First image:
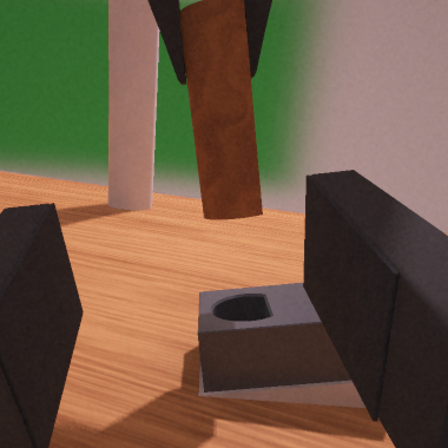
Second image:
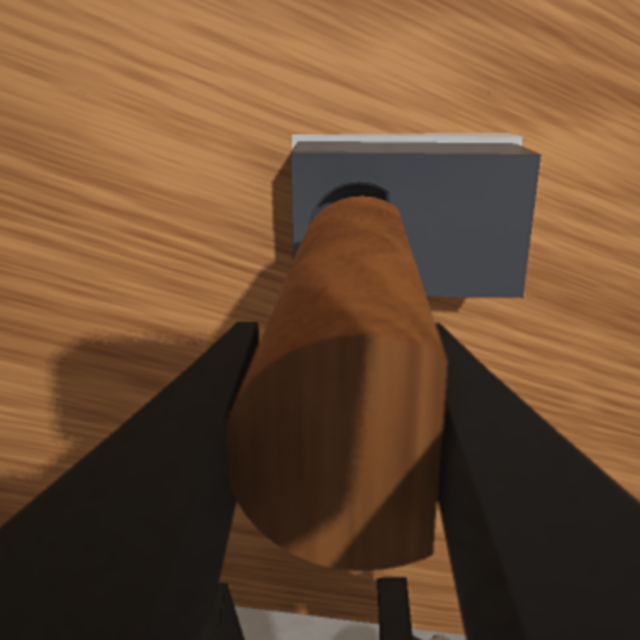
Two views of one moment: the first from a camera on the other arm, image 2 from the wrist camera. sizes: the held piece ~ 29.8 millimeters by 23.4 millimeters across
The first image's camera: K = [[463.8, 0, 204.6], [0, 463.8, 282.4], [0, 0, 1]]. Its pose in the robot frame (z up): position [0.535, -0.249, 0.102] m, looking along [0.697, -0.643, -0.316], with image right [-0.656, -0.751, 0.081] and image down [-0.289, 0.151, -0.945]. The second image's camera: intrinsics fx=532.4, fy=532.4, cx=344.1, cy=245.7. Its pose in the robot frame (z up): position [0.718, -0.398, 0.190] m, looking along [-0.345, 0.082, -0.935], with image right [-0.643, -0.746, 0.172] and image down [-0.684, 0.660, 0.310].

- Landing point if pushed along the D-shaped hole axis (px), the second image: (358, 214)
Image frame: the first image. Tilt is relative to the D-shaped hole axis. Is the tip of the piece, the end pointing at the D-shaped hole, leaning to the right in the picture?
Yes
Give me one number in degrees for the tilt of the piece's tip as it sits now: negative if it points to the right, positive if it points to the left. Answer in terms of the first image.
-2°
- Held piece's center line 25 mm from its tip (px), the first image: (232, 151)
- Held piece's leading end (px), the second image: (361, 256)
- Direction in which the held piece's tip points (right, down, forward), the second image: [0.03, -0.27, 0.96]
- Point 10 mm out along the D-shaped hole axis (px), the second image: (359, 240)
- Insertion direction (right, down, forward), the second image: [0.01, -0.31, 0.95]
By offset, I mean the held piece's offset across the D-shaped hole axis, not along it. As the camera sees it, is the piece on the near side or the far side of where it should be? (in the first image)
the far side
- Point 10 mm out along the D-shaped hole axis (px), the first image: (245, 284)
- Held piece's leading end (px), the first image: (239, 213)
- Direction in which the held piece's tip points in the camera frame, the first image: [0.12, 0.95, 0.27]
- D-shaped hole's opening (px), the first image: (247, 306)
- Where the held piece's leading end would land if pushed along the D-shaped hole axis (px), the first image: (245, 301)
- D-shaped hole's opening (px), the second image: (358, 231)
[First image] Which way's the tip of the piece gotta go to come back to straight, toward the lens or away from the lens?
Away
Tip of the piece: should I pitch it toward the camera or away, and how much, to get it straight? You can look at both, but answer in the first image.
Away, 2°
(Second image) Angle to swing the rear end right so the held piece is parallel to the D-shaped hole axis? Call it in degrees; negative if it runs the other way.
+1
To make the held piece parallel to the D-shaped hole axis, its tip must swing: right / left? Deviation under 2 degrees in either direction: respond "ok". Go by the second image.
ok
